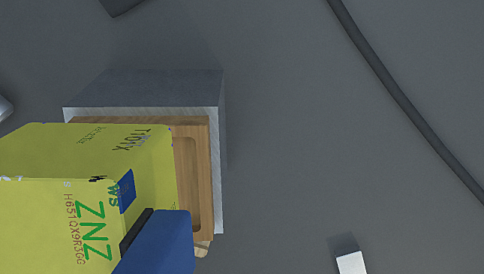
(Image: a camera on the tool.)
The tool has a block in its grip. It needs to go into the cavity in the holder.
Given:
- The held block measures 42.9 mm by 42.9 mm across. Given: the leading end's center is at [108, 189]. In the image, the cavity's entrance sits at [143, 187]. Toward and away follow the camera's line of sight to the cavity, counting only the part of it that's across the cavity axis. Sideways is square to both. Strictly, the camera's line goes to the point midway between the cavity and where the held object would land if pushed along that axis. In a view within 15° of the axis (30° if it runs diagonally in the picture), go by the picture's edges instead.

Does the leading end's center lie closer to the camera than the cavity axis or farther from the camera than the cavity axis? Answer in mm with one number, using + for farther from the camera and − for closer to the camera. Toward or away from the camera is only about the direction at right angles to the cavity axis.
-19.0
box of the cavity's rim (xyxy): [78, 136, 201, 236]
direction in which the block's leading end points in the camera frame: [0.02, -0.37, 0.93]
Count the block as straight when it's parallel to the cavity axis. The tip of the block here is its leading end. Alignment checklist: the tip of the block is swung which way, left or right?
right
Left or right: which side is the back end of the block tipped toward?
Left
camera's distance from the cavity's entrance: 21.6 cm
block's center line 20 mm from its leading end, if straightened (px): [90, 221]
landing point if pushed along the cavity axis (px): [137, 138]
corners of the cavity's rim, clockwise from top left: [78, 138], [195, 136], [201, 232], [94, 236]
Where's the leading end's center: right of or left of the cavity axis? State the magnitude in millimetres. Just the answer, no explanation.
10.3 mm left
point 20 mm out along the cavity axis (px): [133, 211]
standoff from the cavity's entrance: 45.8 mm
